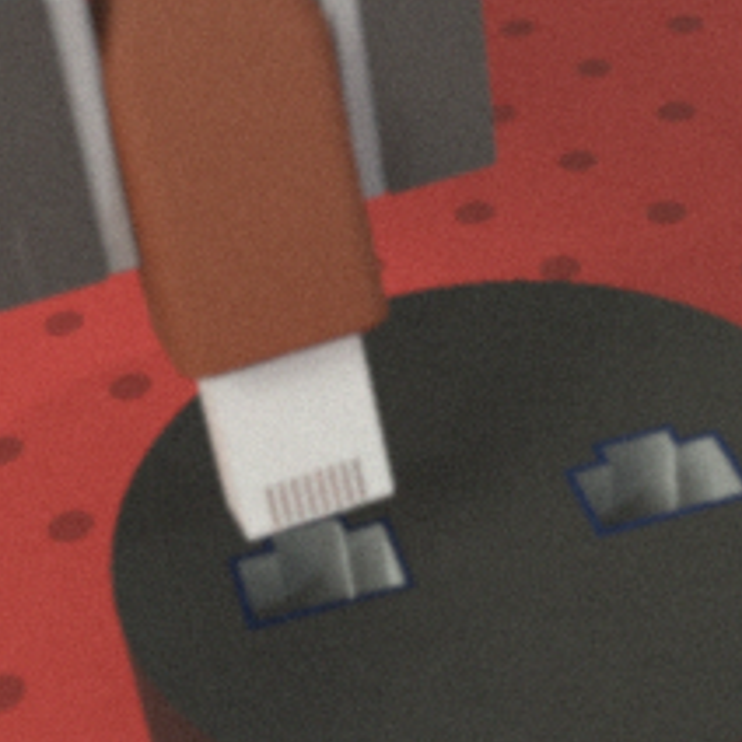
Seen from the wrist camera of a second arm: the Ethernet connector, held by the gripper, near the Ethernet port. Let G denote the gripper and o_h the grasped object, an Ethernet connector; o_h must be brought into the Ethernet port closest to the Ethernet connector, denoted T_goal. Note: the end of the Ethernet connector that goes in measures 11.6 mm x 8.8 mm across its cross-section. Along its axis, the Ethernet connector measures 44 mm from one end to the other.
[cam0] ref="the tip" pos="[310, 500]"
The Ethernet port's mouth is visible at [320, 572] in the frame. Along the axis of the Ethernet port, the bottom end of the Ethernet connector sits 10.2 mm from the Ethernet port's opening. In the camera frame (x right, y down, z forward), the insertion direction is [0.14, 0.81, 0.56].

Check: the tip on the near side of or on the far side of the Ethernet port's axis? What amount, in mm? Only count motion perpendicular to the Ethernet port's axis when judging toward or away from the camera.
2.7 mm to the near side
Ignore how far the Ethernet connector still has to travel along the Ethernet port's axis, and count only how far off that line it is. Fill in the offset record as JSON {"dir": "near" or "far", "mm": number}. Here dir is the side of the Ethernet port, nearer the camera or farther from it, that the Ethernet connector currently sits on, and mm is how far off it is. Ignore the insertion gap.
{"dir": "near", "mm": 2.7}
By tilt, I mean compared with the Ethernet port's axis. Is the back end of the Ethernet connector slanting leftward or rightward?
It slants leftward.
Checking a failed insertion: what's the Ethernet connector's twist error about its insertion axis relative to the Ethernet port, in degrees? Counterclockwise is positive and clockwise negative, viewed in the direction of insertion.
5°
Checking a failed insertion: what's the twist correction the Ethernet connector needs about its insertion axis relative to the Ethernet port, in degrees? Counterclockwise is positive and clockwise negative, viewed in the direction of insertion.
-5°
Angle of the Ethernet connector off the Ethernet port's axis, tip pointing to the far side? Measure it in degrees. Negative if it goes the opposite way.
-13
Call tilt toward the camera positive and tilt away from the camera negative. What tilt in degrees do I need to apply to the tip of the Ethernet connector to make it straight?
-13°
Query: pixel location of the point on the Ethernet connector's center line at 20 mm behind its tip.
[255, 265]
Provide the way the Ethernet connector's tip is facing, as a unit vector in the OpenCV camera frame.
[0.20, 0.91, 0.36]
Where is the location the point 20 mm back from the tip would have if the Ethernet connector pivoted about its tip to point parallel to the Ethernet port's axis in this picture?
[272, 292]
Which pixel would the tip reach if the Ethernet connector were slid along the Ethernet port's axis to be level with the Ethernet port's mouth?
[327, 594]
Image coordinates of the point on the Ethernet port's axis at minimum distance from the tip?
[302, 478]
